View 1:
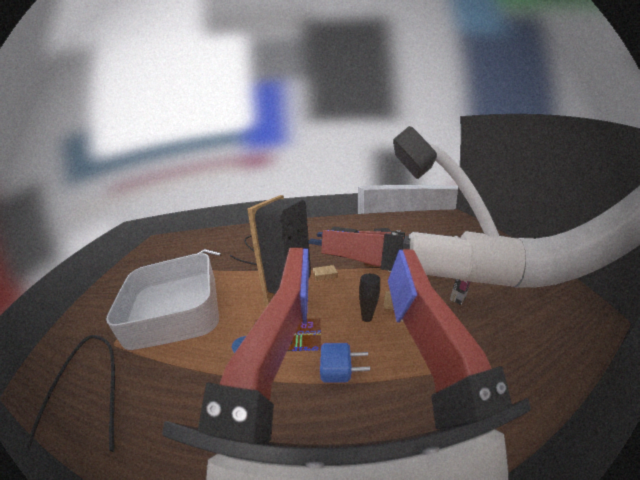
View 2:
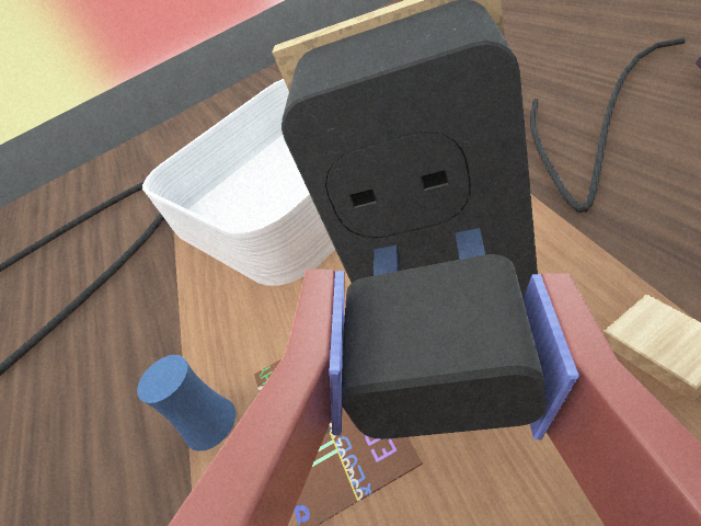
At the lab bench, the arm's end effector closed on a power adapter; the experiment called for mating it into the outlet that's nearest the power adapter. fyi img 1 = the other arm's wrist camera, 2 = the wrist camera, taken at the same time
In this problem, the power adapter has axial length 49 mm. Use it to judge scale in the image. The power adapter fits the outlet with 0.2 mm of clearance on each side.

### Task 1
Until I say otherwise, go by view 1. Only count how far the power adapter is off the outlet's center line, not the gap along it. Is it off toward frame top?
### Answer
No

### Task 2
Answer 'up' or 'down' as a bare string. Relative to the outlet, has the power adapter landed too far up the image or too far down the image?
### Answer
down

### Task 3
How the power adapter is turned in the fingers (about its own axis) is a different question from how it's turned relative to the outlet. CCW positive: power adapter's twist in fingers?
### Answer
+18°

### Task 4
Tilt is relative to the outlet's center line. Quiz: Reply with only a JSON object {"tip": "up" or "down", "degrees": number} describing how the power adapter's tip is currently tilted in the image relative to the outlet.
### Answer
{"tip": "up", "degrees": 2}

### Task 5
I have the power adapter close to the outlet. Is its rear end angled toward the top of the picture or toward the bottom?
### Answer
Bottom

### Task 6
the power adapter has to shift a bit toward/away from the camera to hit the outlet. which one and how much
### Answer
toward, 6.7 mm
